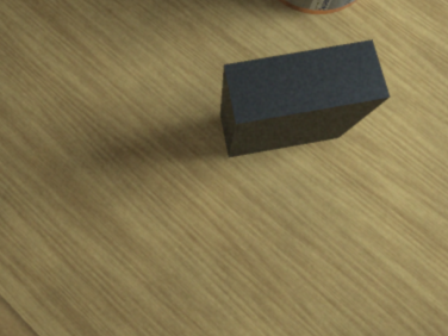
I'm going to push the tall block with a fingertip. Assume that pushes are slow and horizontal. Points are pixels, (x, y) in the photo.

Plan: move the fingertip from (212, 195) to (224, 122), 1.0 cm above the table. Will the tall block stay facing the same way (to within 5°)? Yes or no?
No
